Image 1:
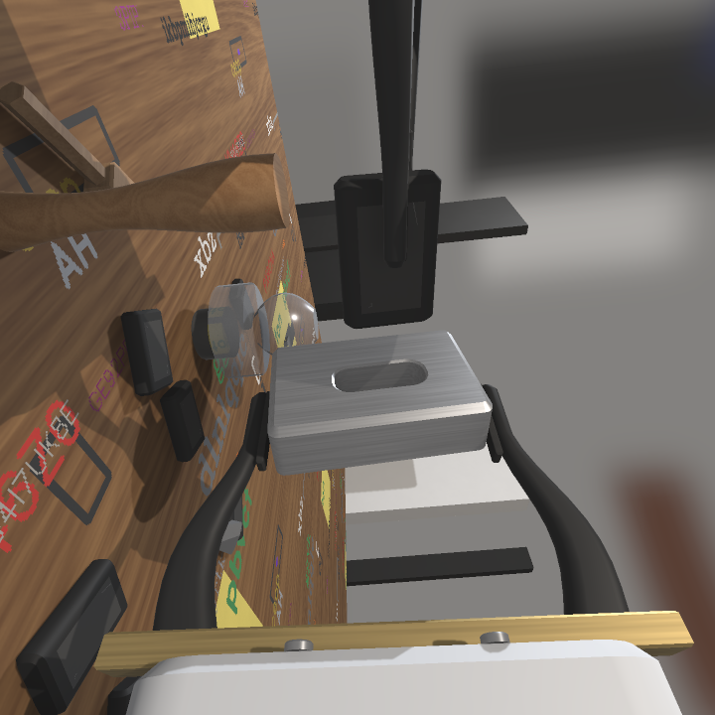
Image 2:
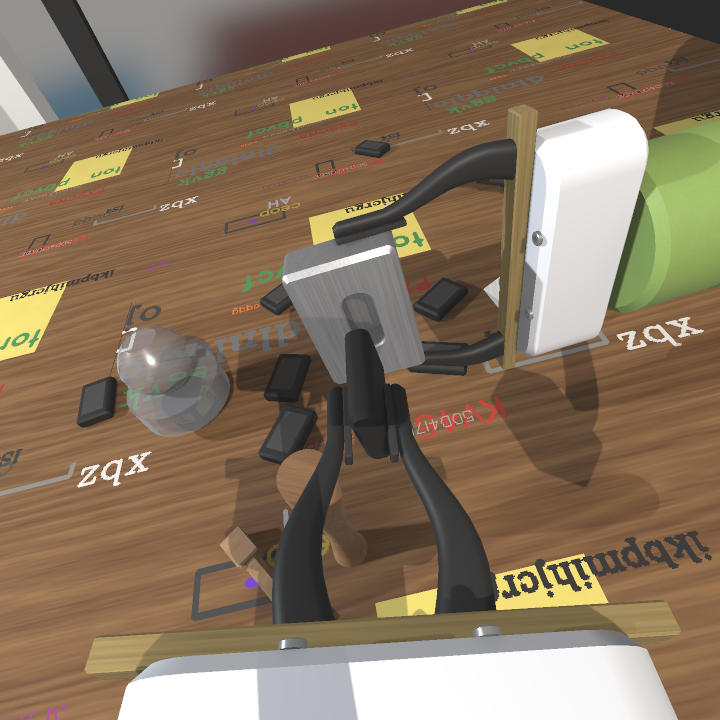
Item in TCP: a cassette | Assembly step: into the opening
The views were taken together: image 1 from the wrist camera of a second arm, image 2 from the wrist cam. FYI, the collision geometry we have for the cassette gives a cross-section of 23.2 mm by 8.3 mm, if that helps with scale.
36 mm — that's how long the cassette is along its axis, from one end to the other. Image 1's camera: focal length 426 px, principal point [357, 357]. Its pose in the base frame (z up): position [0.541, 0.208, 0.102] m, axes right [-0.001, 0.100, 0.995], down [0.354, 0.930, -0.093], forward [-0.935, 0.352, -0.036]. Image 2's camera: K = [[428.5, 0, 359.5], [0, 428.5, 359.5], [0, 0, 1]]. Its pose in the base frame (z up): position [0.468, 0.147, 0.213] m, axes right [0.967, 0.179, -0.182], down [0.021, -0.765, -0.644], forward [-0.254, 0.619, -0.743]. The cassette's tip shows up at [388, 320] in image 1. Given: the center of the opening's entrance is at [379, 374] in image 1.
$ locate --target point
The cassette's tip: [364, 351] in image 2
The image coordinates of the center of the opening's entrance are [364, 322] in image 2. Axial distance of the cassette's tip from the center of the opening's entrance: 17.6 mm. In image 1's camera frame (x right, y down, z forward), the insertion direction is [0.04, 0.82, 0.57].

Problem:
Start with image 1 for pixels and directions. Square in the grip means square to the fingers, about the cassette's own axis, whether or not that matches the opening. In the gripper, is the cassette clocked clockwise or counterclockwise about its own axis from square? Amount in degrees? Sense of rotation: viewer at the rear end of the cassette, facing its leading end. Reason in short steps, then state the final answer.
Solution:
Across its leading end, its midline runs from [349, 324] to [425, 315]
Square in the fingers, that would run from [349, 318] to [427, 321]
So it's rolled about 17° counterclockwise
=> Counterclockwise, 17°
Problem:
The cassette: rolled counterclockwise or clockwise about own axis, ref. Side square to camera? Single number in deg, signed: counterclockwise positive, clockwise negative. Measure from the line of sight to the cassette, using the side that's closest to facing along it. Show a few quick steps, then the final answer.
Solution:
Across its leading end, its midline runs from [349, 324] to [425, 315]
Square to the camera, that would run from [349, 320] to [427, 319]
So it's rolled about 12° counterclockwise
=> 12
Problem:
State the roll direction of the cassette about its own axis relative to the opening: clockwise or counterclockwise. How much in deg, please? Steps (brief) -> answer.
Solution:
Across its leading end, its midline runs from [349, 324] to [425, 315]
Matched to the opening, that would run from [349, 324] to [425, 316]
So it's rolled about 1° counterclockwise
=> Counterclockwise, 1°
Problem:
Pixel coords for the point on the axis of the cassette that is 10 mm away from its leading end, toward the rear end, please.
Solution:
[387, 285]
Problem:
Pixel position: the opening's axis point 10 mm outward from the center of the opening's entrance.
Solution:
[379, 345]
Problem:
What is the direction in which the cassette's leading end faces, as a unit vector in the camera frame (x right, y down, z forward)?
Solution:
[0.04, 0.82, 0.57]
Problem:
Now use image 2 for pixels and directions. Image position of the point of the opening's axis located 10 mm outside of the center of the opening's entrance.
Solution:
[365, 340]
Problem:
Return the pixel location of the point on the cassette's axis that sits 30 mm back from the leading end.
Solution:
[371, 423]
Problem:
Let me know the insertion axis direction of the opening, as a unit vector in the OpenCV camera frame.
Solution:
[-0.06, -0.71, 0.70]
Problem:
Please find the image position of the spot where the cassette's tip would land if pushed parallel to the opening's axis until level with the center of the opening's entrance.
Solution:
[361, 317]
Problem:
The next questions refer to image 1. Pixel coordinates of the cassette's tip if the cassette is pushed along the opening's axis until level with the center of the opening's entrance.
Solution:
[388, 373]
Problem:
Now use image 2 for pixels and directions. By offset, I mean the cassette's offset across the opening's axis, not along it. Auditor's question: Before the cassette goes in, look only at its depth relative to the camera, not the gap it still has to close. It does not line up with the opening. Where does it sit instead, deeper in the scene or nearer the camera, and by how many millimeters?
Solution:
Nearer the camera, 2.4 mm
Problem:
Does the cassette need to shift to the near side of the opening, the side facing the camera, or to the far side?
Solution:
far
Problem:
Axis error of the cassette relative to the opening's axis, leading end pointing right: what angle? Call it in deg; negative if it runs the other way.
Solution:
0
